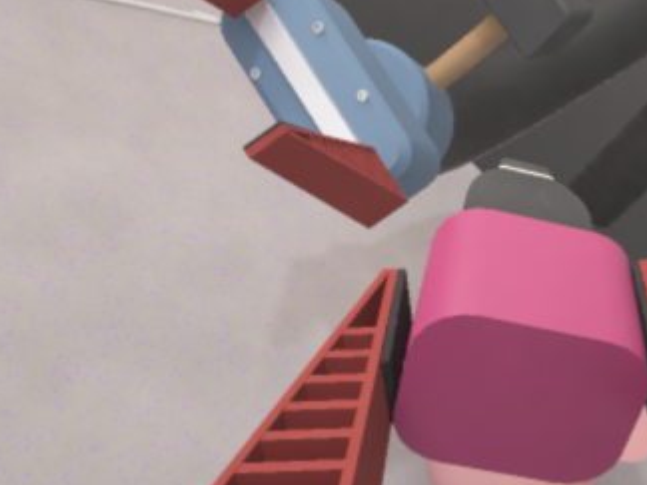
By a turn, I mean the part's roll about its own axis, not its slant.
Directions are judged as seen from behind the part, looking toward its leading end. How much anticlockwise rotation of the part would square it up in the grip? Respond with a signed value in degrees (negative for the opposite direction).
16
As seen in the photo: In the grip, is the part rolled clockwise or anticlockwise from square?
clockwise
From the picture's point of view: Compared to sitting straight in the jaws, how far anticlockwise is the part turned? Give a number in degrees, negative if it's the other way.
-16
